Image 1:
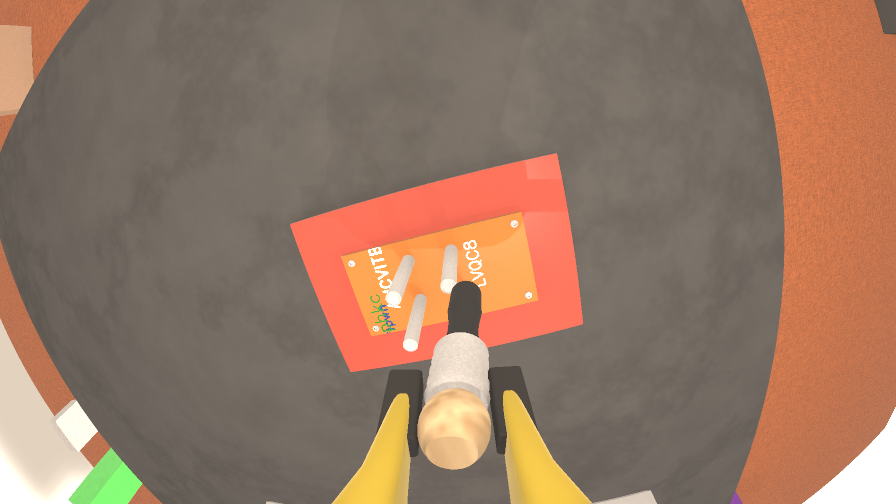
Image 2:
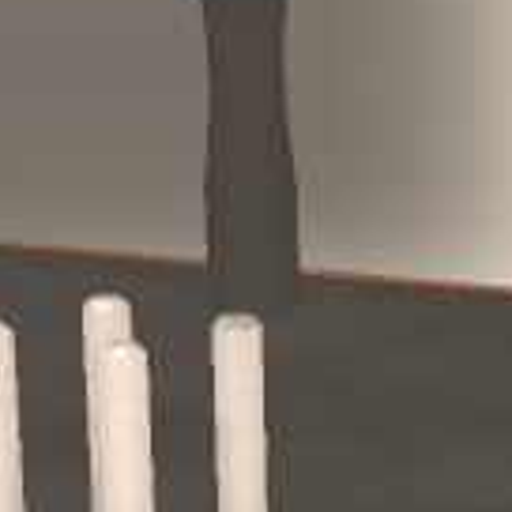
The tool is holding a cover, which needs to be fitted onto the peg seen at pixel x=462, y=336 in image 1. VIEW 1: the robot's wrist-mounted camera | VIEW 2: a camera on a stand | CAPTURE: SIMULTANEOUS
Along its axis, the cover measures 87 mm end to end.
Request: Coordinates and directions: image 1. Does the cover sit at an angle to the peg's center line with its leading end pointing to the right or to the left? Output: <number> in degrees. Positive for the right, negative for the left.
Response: 3

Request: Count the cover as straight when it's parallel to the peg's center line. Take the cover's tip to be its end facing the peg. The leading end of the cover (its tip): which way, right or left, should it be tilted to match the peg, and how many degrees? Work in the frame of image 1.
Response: Left, 3°

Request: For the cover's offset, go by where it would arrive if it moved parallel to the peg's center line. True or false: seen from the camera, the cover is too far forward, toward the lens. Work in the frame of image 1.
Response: True

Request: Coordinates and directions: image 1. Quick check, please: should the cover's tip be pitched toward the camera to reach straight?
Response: Yes
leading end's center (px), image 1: (466, 294)
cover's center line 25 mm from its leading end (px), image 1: (463, 322)
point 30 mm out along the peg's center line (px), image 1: (462, 376)
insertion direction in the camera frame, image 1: [0.03, -0.31, 0.95]
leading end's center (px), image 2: (254, 308)
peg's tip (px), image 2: (120, 343)
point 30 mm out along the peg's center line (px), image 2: (110, 119)
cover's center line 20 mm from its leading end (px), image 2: (249, 164)
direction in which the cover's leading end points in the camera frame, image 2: [0.02, 0.95, 0.32]
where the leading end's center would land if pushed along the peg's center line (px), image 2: (255, 324)
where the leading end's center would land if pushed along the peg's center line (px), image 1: (466, 292)

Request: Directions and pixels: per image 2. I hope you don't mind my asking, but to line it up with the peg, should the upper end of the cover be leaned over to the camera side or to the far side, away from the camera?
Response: Camera side

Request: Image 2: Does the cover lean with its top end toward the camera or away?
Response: away

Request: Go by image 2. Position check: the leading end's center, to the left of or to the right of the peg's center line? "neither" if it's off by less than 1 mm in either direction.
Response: right

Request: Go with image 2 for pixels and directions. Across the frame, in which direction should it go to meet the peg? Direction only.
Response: left
